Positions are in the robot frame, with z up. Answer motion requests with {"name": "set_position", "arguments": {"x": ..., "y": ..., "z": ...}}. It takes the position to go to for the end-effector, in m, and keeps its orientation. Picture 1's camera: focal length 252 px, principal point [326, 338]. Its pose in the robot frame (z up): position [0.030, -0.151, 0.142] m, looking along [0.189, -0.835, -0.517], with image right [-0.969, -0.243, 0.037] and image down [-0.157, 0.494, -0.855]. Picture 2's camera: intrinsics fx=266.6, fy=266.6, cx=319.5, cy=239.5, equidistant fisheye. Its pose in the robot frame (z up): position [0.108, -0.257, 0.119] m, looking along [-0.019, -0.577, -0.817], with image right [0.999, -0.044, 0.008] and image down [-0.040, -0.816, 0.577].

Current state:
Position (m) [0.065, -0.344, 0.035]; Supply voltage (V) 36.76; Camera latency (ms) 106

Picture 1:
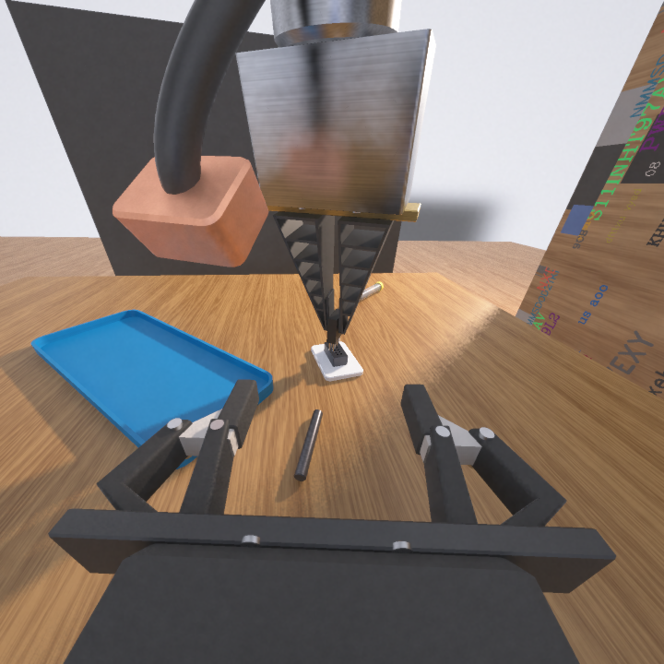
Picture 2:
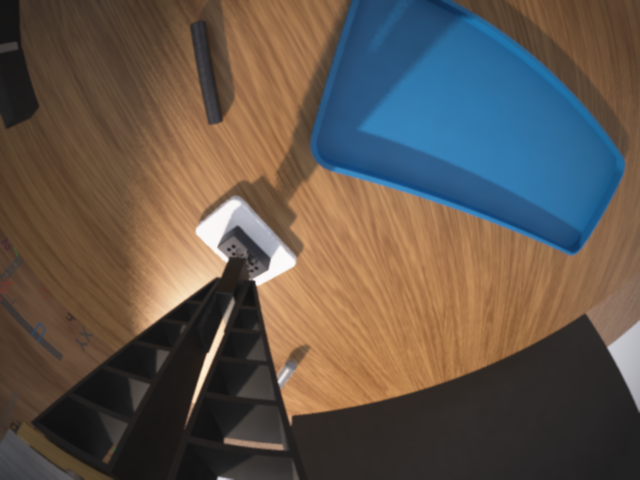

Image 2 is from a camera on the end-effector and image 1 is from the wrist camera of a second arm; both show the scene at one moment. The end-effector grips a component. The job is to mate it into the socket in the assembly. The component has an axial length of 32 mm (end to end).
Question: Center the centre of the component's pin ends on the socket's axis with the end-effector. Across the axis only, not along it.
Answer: {"name": "set_position", "arguments": {"x": 0.063, "y": -0.344, "z": 0.035}}
